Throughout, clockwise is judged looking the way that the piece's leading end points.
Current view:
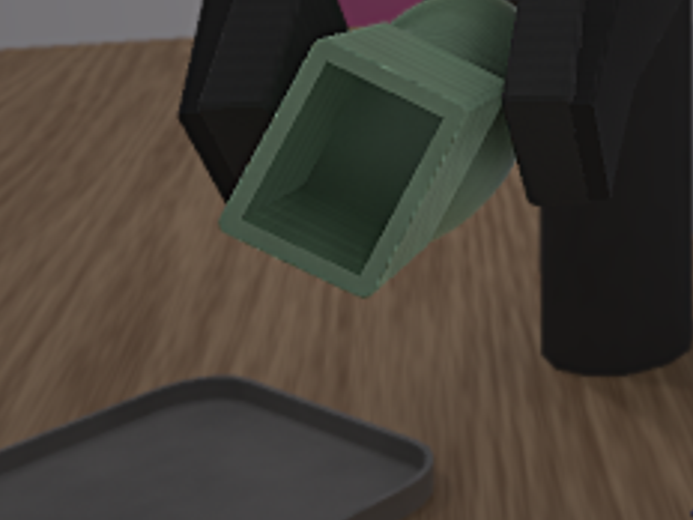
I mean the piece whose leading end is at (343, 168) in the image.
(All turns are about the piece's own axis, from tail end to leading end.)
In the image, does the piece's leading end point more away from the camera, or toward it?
toward
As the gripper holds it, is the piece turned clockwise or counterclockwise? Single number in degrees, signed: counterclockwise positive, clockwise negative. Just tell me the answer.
27
